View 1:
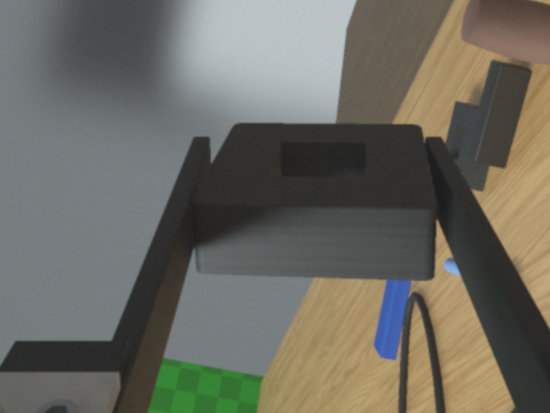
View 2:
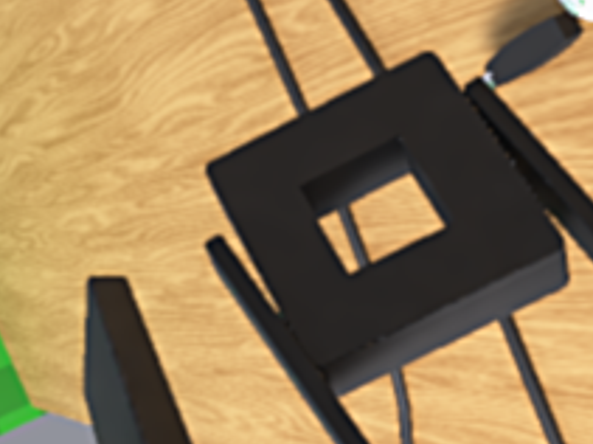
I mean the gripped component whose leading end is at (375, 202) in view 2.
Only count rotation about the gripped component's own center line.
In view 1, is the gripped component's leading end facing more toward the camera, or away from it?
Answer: Toward
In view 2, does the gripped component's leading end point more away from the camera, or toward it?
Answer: Toward
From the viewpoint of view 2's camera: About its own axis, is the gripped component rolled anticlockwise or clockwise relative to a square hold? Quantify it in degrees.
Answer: 6 degrees clockwise
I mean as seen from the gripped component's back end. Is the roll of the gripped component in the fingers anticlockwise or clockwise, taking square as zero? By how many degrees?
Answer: 6 degrees anticlockwise
